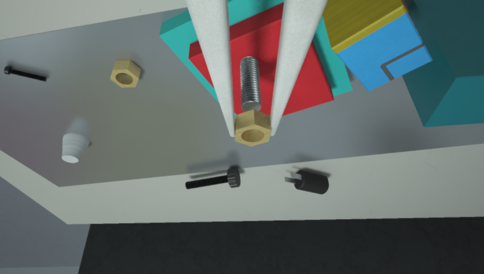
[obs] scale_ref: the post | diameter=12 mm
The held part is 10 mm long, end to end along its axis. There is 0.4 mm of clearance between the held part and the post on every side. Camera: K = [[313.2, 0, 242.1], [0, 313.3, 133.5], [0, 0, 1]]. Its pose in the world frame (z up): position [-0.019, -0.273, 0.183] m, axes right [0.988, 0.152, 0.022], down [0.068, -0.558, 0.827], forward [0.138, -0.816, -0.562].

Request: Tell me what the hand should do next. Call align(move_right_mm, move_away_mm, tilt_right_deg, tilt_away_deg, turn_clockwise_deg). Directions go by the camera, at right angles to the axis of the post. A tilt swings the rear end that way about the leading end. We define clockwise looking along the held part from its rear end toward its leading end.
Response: align(0.0, -0.1, 0, 0, 0)
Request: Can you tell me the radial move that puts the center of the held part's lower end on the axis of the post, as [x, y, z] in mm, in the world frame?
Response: [-0.1, 0.1, 0.0]
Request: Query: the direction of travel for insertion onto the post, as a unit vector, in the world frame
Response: [0.00, 0.00, -1.00]
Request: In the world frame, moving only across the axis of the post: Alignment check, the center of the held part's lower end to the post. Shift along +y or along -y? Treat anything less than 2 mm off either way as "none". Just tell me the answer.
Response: none
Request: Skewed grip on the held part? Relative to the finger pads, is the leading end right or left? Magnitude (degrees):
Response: 0.1 degrees right
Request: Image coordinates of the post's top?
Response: (251, 107)
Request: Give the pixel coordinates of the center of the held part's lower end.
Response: (252, 121)
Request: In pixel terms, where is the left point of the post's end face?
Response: (241, 108)
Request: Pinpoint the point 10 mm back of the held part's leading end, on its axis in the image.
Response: (252, 135)
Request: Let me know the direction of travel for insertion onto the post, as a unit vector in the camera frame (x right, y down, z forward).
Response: [-0.02, -0.83, 0.56]
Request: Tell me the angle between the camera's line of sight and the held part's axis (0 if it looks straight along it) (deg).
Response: 53.6
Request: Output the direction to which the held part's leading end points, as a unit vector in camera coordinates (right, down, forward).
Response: [-0.02, -0.83, 0.56]
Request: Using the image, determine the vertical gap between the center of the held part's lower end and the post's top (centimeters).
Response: 0.95
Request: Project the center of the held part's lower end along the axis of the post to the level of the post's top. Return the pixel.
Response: (251, 108)
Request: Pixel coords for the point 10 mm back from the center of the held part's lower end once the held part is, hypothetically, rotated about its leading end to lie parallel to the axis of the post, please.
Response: (252, 135)
